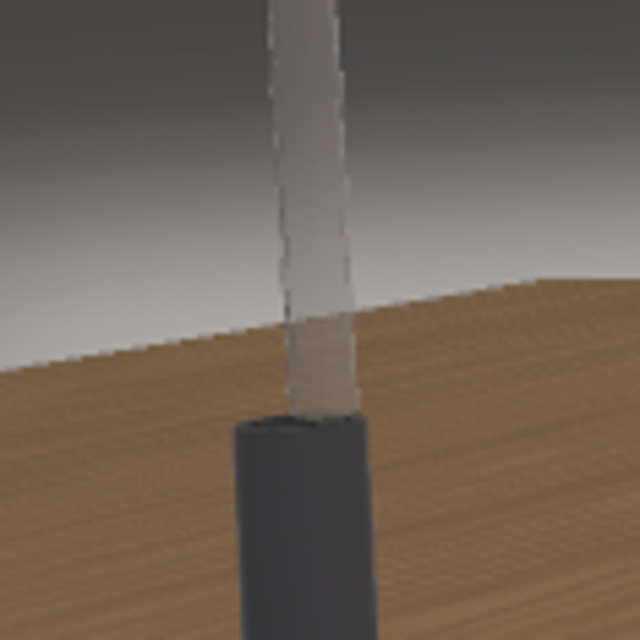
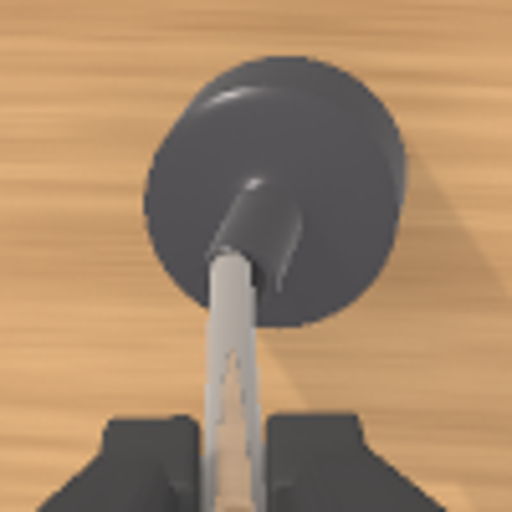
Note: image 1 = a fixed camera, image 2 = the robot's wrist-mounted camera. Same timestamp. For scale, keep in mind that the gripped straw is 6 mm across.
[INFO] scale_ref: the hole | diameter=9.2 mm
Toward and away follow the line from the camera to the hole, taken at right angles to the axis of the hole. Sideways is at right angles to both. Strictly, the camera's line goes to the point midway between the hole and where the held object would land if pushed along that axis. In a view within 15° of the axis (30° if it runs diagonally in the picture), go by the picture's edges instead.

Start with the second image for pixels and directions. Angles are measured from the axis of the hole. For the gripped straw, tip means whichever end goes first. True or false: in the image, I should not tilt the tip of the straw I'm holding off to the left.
True
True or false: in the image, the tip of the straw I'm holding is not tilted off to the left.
False
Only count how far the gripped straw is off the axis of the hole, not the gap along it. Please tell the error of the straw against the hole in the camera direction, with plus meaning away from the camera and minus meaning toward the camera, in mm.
-1.7 mm
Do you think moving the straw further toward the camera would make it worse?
Yes
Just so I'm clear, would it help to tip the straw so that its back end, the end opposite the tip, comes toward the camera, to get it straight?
No
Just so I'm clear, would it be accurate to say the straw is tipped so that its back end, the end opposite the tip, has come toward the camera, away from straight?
Yes
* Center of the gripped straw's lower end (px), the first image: (323, 408)
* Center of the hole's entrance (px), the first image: (300, 420)
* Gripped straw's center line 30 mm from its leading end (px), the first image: (306, 77)
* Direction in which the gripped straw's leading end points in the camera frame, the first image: [0.03, 0.99, 0.15]
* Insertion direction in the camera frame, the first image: [0.06, 1.00, -0.06]
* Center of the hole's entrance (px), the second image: (236, 284)
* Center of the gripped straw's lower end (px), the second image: (230, 272)
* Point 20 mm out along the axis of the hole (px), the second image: (214, 334)
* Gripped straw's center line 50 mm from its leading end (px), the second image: (231, 359)
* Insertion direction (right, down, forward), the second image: [0.03, -0.51, 0.86]
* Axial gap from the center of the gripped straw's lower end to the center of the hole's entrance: 1.0 mm
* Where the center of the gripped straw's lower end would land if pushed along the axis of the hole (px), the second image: (231, 270)
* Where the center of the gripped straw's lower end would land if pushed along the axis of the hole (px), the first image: (324, 420)
